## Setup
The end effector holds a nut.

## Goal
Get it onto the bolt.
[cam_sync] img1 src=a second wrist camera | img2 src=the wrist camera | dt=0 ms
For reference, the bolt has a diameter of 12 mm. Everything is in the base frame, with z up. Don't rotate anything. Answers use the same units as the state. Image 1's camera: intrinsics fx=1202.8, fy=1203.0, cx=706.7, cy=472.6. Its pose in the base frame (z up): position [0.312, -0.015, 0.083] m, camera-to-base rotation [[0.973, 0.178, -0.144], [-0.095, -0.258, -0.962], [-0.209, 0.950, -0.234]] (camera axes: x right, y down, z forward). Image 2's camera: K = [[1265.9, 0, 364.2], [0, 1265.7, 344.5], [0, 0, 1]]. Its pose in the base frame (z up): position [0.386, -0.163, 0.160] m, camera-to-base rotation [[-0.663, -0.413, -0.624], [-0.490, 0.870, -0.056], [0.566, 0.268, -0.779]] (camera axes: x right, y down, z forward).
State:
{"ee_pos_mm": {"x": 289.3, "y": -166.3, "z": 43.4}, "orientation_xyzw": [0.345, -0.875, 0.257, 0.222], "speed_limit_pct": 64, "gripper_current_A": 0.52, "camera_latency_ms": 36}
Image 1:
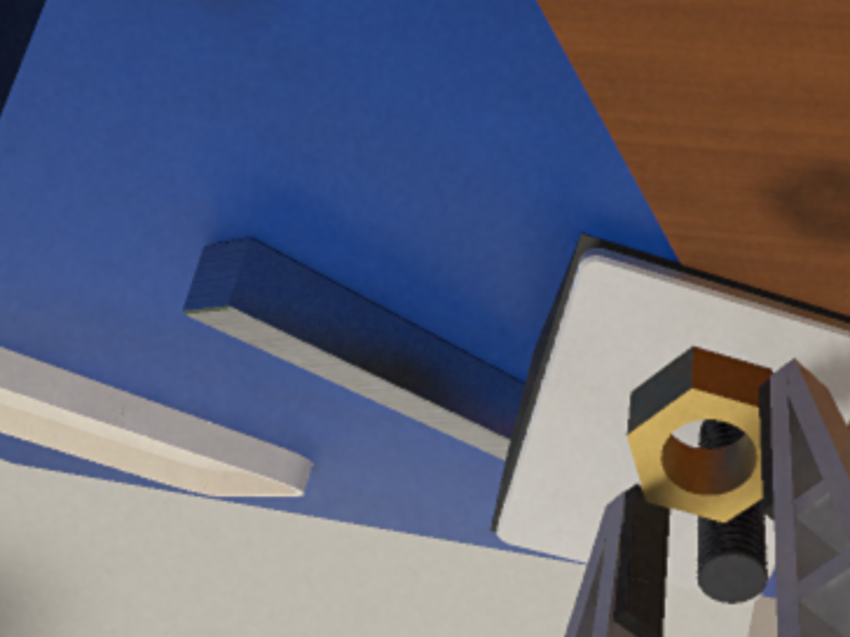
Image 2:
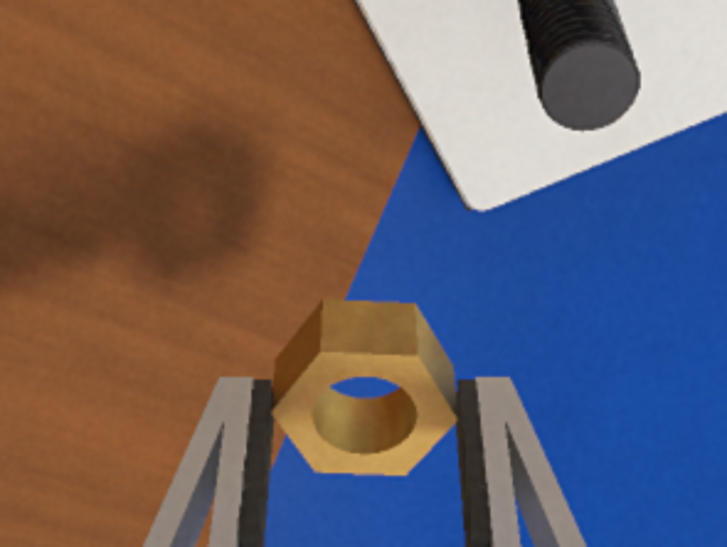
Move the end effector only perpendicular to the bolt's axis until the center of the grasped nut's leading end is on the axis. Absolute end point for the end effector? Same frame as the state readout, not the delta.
{"x": 295.1, "y": -199.4, "z": 67.2}
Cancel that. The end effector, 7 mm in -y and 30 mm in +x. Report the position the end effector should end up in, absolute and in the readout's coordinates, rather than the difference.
{"x": 319.3, "y": -173.3, "z": 43.4}
